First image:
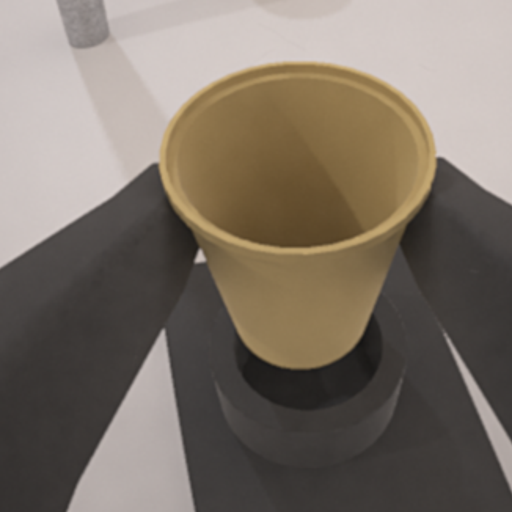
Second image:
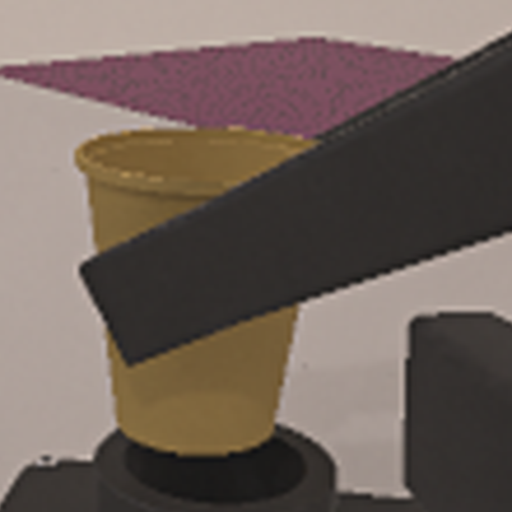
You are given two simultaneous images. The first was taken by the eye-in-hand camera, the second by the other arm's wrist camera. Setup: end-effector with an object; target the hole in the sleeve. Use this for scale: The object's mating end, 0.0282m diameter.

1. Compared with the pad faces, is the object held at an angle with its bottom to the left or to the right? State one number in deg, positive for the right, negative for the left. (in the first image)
0

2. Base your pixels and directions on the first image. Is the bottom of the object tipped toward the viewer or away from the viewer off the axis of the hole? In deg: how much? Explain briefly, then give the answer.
If it were straight, the object would be seen about 32° from end-on
It's seen about 32° from end-on
Its top leans 32 - 32 = 0°
So: 0°

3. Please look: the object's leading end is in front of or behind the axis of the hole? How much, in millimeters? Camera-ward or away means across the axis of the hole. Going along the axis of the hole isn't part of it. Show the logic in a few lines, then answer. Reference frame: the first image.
The first image: bottom at (300, 310), hole at (308, 342)
The second image: bottom at (194, 419), hole at (214, 460)
Let g be the gap along the axis, d the offset away from the first image's camera, and s the offset to the right in the first image
s ≈ -1.4 mm
In the first image it looks 7.0 mm out along the axis: 0.49 g + 0.87 d + 0.01 s = 7.0
In the second image it looks 7.0 mm out along the axis: 0.9 g + 0.15 d + 0.41 s = 7.0
Solving: g = 7.8 mm, d = 3.7 mm
So: 3.7 mm behind

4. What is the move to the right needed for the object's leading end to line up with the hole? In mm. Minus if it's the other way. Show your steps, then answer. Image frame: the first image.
Bottom at (300, 310), hole at (308, 342)
Gap along the axis ≈ 7.9 mm
Pushed straight in, it lands at (301, 328)
Its miss has a component of 6.5 px to the left
Scale that way ≈ 4.55 px/mm
Offset = 6.5 / 4.55 = 1.4 mm
So: 1.4
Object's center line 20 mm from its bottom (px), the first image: (299, 253)
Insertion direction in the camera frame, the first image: [0.02, 0.73, 0.68]
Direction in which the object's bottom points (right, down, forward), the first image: [0.02, 0.73, 0.68]
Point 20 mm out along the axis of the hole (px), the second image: (219, 357)
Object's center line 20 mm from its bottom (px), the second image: (198, 314)
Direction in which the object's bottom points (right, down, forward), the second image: [0.00, 0.95, 0.31]
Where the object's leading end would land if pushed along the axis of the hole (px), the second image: (192, 459)
